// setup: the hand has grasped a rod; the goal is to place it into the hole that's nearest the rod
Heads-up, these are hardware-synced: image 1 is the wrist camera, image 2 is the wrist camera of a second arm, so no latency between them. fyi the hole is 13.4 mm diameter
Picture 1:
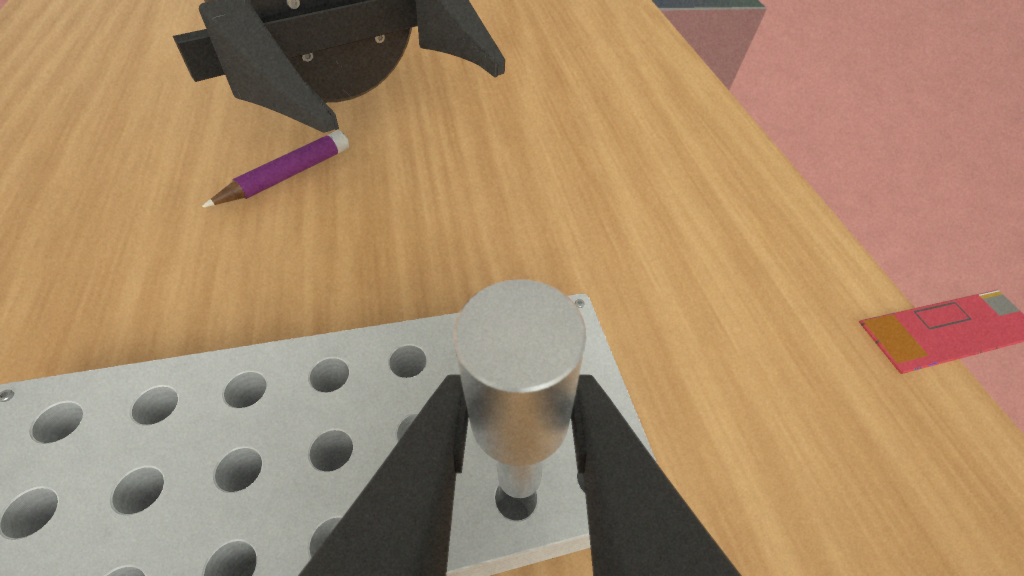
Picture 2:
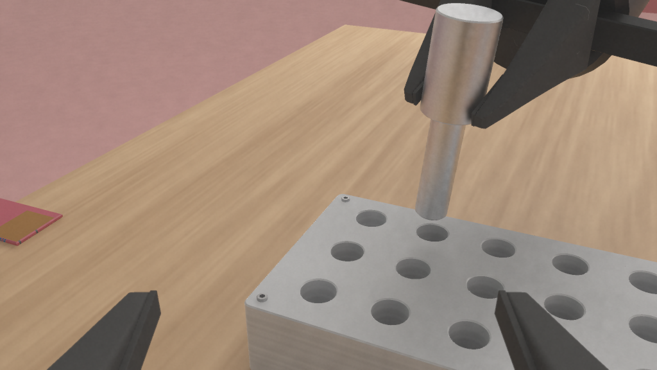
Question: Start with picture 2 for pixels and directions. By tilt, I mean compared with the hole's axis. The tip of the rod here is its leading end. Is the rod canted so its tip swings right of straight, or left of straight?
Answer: Left
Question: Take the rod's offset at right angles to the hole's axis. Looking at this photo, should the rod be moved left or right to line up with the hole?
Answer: It should be moved right.
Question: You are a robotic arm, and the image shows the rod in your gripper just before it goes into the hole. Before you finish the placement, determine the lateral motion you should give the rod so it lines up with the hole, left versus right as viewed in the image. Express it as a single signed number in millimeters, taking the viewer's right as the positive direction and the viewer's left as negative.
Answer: +1.5 mm
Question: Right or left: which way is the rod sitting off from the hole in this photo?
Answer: left
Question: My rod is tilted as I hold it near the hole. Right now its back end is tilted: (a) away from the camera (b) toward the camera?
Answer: b
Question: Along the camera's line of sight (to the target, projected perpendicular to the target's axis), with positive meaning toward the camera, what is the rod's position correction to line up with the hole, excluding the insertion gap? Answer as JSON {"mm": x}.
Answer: {"mm": -2.8}
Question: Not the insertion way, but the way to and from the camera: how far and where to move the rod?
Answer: 2.8 mm farther from the camera
